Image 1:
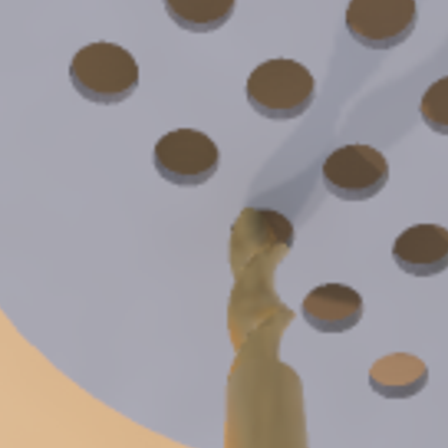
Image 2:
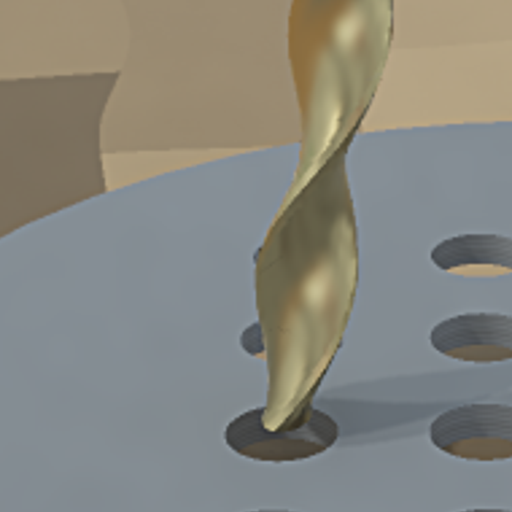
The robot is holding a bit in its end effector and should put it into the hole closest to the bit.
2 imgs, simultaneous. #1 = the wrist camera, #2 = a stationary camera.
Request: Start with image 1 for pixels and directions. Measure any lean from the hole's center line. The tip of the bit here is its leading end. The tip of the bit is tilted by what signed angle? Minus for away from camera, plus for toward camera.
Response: -12°

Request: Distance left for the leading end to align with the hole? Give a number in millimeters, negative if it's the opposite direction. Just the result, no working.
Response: -1

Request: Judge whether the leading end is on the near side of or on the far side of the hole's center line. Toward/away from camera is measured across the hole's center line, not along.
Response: Near side

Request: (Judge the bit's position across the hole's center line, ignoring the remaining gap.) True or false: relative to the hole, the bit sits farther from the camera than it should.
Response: False

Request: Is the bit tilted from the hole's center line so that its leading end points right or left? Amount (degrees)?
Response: 1° left
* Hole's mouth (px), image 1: [262, 236]
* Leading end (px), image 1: [258, 231]
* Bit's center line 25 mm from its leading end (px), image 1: [260, 299]
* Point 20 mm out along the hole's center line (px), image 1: [262, 314]
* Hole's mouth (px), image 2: [281, 432]
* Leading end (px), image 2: [287, 415]
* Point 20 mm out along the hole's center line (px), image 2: [275, 224]
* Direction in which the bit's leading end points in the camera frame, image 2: [-0.14, 0.97, 0.20]
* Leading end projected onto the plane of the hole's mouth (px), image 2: [287, 424]
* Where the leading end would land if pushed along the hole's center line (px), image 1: [258, 228]

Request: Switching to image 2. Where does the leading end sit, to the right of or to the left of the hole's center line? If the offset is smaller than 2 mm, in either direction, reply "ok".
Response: ok
